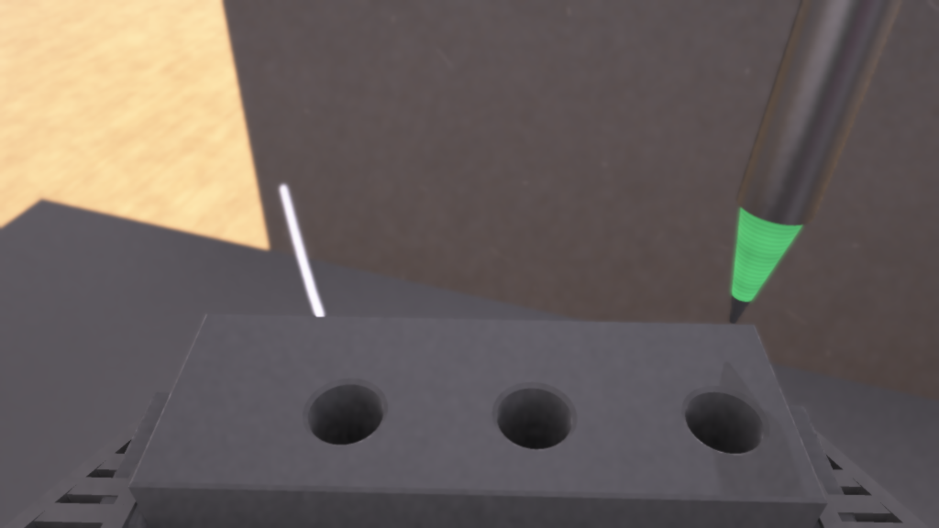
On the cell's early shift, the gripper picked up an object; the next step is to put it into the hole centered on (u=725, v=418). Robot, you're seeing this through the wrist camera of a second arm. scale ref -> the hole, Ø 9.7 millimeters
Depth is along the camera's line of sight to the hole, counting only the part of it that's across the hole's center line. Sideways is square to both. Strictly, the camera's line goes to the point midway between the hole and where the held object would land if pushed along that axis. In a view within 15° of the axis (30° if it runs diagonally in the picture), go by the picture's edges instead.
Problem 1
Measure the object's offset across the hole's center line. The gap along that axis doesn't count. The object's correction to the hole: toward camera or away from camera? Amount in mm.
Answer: Toward camera, 12.8 mm.
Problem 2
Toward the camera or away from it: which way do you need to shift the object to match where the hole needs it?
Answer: Toward
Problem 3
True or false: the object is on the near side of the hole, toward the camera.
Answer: False
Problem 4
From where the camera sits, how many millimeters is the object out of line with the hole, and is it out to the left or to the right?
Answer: 3.2 mm, to the left
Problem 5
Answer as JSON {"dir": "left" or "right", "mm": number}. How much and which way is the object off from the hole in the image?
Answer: {"dir": "left", "mm": 3.2}
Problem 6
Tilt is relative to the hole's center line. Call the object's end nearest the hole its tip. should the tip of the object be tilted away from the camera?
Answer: yes
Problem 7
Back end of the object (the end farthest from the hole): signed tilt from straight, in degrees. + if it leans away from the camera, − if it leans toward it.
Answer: 7°
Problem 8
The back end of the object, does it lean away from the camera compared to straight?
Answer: Yes
